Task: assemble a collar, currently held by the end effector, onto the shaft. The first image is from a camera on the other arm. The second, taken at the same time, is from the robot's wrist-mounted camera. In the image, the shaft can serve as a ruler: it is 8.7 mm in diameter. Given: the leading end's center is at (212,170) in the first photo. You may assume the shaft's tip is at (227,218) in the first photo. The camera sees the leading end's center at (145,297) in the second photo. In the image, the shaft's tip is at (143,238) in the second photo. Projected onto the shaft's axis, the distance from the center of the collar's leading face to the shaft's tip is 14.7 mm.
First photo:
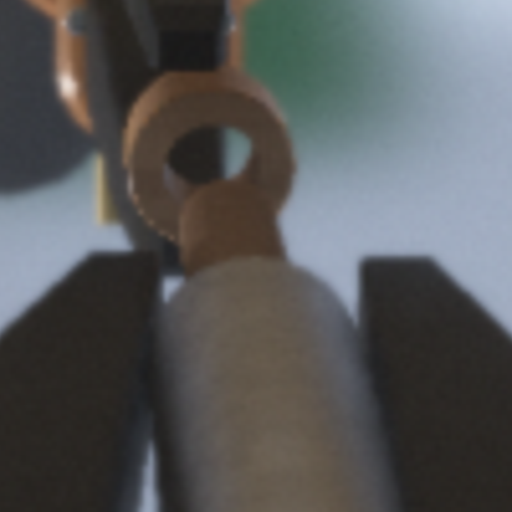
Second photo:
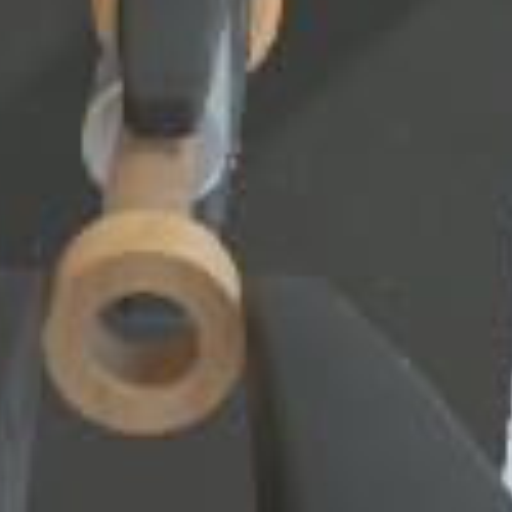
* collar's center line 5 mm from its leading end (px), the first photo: (209,154)
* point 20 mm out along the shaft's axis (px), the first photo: (213,144)
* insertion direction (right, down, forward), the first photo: [0.09, 0.41, -0.91]
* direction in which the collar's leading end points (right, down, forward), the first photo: [0.10, 0.38, -0.92]
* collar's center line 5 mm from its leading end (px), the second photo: (144,321)
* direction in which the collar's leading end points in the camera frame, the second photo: [0.02, -0.43, 0.90]
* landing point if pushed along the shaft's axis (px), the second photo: (152,234)
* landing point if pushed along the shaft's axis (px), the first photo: (222,227)
